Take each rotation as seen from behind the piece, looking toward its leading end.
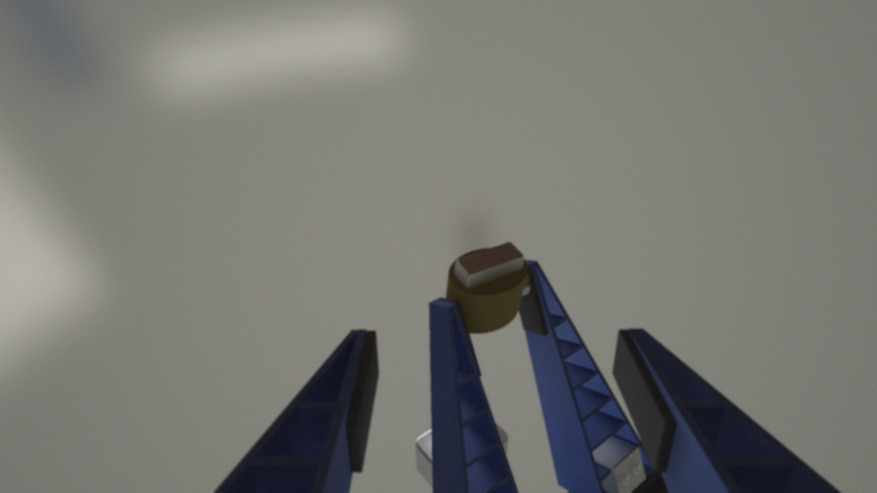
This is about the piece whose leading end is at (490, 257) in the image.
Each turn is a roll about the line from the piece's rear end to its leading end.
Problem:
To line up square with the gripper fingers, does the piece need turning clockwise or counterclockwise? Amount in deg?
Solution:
clockwise, 8°
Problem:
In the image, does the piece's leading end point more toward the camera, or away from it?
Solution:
toward
